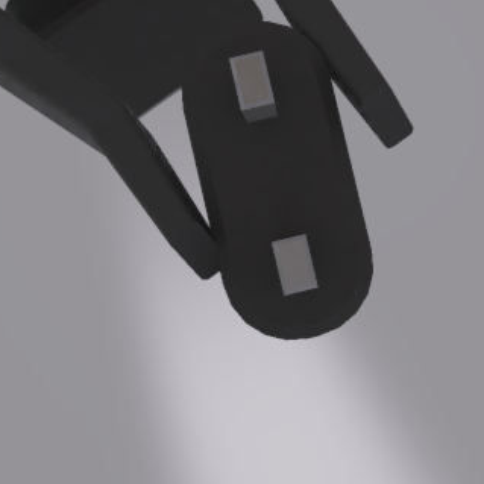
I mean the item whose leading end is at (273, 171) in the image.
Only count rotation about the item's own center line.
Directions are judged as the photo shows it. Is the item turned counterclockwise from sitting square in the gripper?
no
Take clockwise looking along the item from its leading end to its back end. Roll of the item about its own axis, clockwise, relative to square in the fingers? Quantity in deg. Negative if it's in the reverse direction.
22
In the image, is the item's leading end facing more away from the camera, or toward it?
toward
